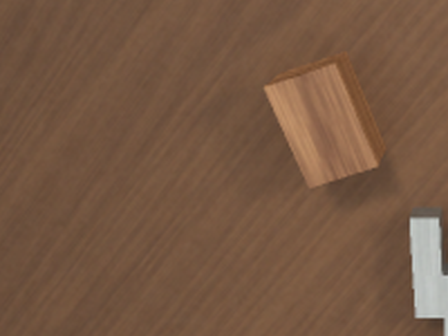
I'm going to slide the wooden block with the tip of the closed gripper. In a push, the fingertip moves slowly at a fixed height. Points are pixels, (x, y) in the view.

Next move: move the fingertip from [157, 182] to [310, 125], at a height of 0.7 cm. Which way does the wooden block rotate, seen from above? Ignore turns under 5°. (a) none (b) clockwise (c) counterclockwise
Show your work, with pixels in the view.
In the view, it goes mostly right.
The center of mass is at [327, 119].
The push's line passes through the center of mass.
Pushing right, through the center of mass, slides it with almost no turn.
Answer: a
